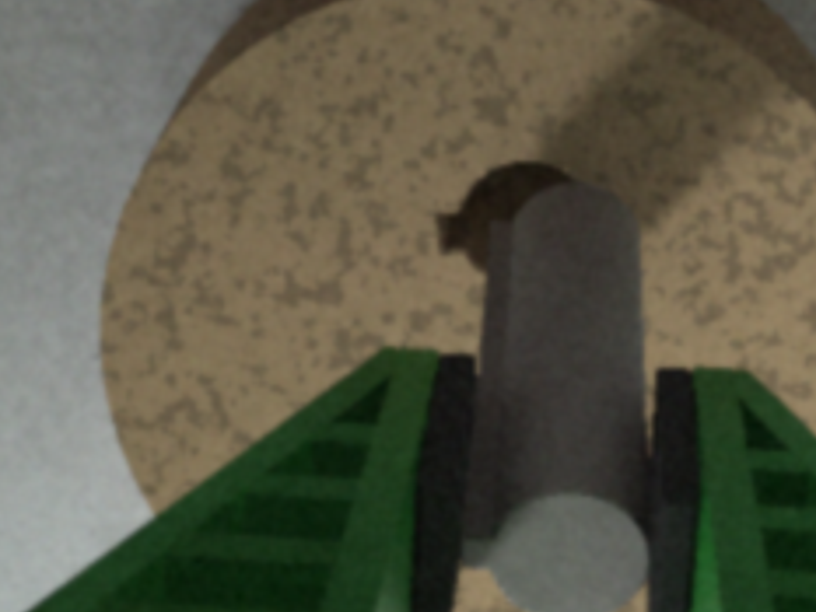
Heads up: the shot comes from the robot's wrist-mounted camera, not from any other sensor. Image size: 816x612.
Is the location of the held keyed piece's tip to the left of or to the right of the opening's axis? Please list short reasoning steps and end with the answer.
Tip at (575, 239), opening at (527, 224)
Gap along the axis ≈ 2.9 mm
Pushed straight in, it lands at (576, 224)
Its miss has a component of 49.0 px right
Scale that way ≈ 13.8 px/mm
Offset = 49.0 / 13.8 = 3.6 mm
So: right

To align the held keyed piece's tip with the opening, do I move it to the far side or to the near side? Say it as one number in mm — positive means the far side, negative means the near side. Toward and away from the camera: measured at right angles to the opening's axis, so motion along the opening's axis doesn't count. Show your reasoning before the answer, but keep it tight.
Tip at (575, 239), opening at (527, 224)
Gap along the axis ≈ 2.9 mm
Pushed straight in, it lands at (576, 224)
Its miss has a component of 4.4 px to the near side
Scale that way ≈ 12.8 px/mm
Offset = 4.4 / 12.8 = 0.3 mm
So: 0.3

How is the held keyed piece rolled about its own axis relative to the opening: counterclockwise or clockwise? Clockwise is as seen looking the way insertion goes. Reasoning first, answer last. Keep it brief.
Across its tip, its midline runs from (501, 234) to (650, 243)
Matched to the opening, that would run from (501, 245) to (650, 232)
So it's rolled about 9° clockwise
So: clockwise

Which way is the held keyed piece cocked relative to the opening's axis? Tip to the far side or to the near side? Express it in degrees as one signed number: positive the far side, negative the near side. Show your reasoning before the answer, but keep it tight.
If it were straight, the held keyed piece would be seen about 22° from end-on
It's seen about 28° from end-on
Its back end leans 28 - 22 = 6° to the far side, so its tip points to the near side
So: -6

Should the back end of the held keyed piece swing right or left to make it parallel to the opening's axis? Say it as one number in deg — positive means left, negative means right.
1

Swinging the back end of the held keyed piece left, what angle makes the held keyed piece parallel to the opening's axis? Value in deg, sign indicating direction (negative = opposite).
1
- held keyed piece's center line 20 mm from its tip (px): (573, 386)
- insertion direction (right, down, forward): [0.03, -0.39, 0.92]
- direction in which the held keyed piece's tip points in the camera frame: [0.02, -0.48, 0.88]
